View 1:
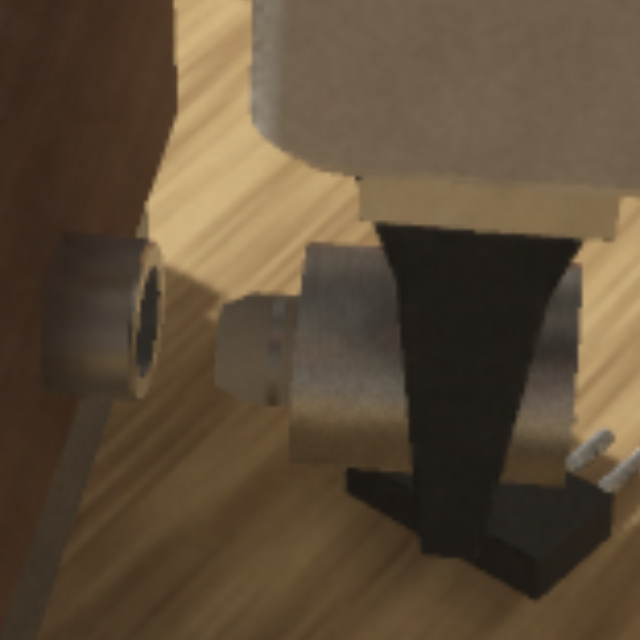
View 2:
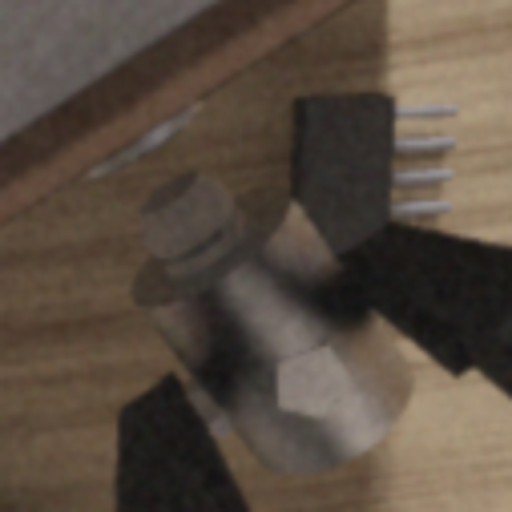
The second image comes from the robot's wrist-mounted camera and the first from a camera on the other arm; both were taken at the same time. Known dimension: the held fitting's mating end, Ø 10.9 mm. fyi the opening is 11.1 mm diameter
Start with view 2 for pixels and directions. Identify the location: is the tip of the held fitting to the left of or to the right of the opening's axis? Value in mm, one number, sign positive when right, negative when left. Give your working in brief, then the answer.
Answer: Tip at (168, 192), opening at (140, 141)
Gap along the axis ≈ 7.0 mm
Pushed straight in, it lands at (136, 141)
Its miss has a component of 3.9 px left
Scale that way ≈ 9.15 px/mm
Offset = 3.9 / 9.15 = 0.4 mm
Answer: -0.4
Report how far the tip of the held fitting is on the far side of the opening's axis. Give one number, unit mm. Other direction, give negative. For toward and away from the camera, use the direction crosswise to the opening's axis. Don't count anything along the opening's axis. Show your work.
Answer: View 2: tip at (168, 192), opening at (140, 141)
View 1: tip at (219, 344), opening at (148, 321)
Let g be the gap along the axis, d the offset away from view 2's camera, and s the offset to the right in view 2
s ≈ -0.4 mm
In view 2 it looks 6.6 mm out along the axis: 0.98 g - 0.19 d = 6.6
In view 1 it looks 1.5 mm across the axis (down is positive): 0.73 d - 0.68 s = 1.5
Solving: g = 7.1 mm, d = 1.7 mm
Answer: 1.7
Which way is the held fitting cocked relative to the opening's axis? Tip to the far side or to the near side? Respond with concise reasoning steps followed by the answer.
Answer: Tip at (168, 192)
30 mm back along its center line: (310, 384)
If it were straight, that would be at (297, 398)
The difference has a component of 5.3 px to the far side
At about 4.26 px/mm, that's 5.3 / 4.26 = 1.2 mm
Its back end leans asin(1.2 / 30) = 2° that way, so its tip points to the near side
Answer: near side
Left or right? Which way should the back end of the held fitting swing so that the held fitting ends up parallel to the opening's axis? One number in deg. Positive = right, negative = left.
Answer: -4
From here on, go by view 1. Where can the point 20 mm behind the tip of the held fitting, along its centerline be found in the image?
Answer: (426, 362)
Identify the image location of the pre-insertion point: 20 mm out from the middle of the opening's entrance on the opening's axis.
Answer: (352, 343)
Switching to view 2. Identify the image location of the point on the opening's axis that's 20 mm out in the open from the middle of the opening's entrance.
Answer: (231, 287)
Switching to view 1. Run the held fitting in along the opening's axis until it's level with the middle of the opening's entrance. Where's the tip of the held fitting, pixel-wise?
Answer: (148, 337)
